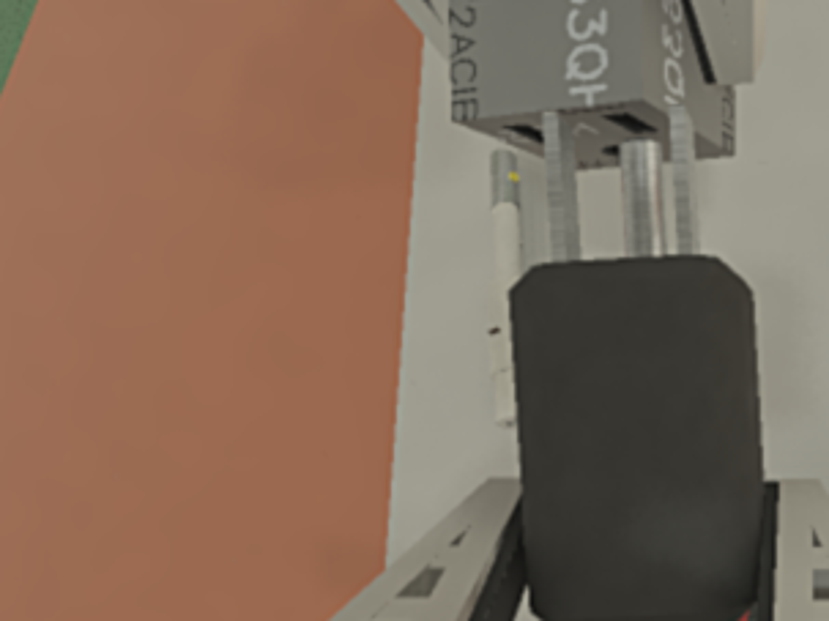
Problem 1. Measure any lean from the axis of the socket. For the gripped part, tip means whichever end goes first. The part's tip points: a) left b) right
a

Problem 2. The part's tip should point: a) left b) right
b

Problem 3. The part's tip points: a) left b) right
a

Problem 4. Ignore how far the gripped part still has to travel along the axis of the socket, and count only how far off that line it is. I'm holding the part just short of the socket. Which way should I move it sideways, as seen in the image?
Left.

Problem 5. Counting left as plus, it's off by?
-2.8 mm

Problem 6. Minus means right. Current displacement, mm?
-2.8 mm

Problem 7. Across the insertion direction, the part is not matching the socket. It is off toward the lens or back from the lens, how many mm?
Toward the lens, 12.6 mm.
